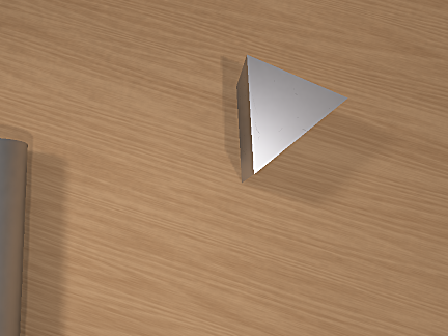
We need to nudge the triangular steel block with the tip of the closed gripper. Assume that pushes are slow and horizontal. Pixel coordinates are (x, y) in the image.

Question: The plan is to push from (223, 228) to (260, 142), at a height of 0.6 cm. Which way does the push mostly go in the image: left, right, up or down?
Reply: up

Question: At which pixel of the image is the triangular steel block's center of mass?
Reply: (273, 119)

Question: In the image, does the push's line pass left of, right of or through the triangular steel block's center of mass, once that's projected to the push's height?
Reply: Through it

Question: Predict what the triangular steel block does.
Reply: It slides along with almost no turn.
